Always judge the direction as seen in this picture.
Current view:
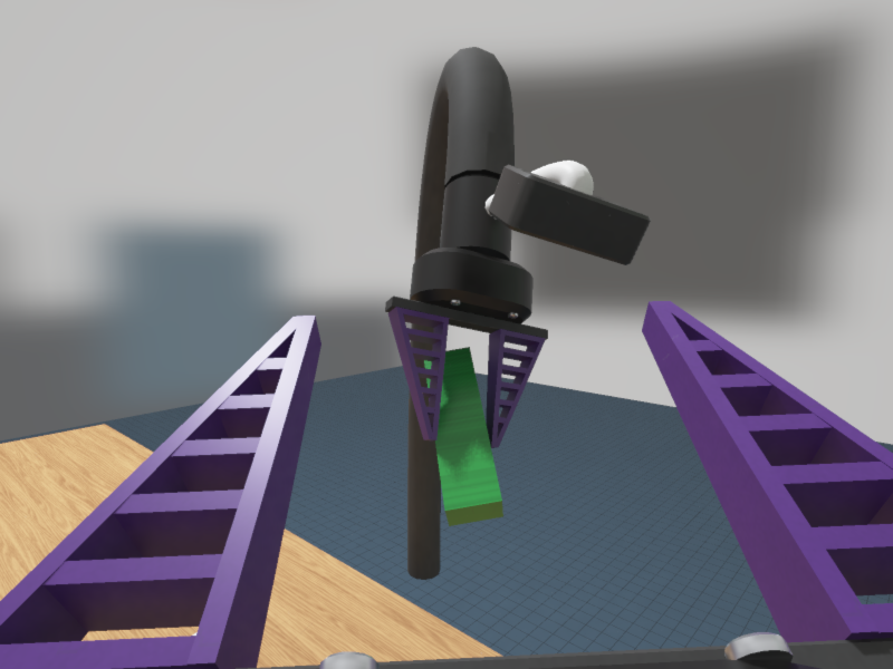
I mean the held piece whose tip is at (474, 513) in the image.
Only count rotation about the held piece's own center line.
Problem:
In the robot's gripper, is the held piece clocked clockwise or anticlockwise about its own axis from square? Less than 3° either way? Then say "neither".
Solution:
Anticlockwise
